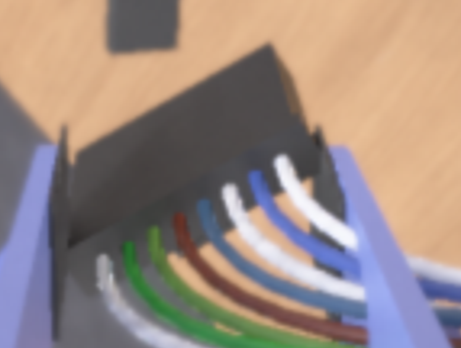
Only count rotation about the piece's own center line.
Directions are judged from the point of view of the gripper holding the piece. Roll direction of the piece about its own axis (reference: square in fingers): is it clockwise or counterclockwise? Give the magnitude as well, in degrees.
Counterclockwise, 32°
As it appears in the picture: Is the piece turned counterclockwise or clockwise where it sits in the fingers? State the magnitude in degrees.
Counterclockwise, 32°
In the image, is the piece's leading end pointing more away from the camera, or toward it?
Away
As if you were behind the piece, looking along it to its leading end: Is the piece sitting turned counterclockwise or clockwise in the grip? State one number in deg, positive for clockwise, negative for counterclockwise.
-32
